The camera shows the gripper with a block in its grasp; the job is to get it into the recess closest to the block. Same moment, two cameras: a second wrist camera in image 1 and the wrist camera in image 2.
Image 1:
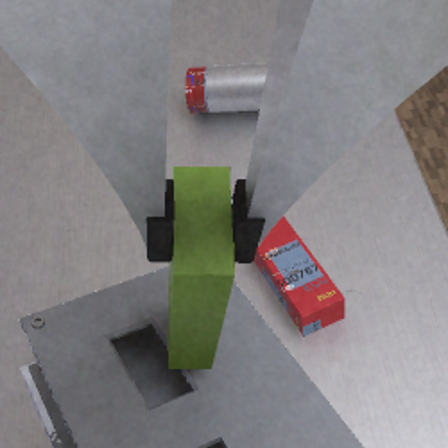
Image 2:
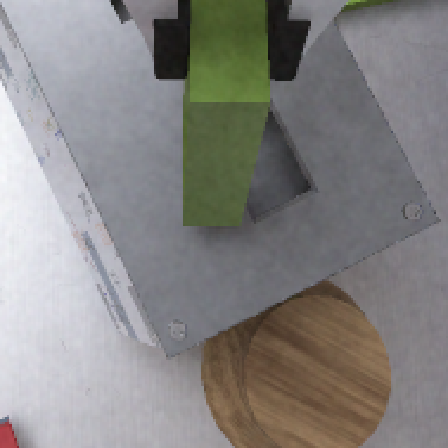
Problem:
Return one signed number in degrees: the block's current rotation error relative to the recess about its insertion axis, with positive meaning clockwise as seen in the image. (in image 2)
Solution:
27
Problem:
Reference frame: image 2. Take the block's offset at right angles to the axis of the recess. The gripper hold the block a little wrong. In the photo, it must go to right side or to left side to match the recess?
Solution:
Right side
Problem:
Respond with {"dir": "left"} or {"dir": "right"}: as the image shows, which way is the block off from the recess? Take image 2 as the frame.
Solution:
{"dir": "left"}
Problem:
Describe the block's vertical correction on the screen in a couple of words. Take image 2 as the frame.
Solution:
Move it up
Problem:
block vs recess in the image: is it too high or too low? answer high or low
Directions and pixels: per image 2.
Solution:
low
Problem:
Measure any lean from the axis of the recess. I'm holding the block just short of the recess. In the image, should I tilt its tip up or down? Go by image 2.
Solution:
Up
